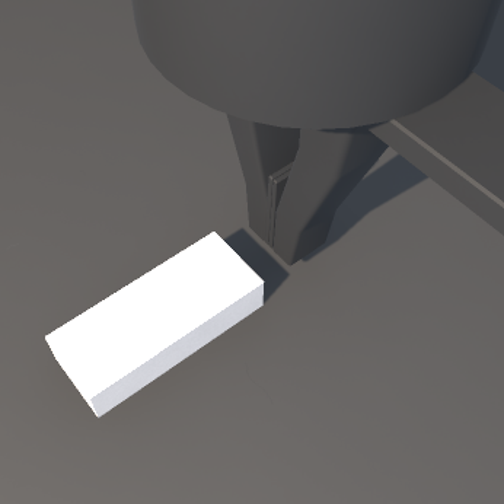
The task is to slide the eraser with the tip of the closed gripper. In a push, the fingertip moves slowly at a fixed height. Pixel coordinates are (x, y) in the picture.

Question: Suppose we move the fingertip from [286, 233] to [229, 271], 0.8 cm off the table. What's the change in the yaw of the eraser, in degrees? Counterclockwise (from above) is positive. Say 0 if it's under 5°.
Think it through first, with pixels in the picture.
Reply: In the picture, it goes mostly left.
The center of mass is at [158, 320].
The push's line passes through the center of mass.
Pushing left, through the center of mass, slides it with almost no turn.
Answer: 0
